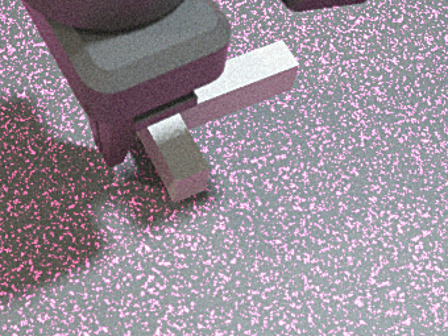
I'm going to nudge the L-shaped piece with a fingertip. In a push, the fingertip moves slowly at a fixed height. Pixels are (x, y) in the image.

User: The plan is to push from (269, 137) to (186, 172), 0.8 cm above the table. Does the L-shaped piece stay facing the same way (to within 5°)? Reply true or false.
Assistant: false
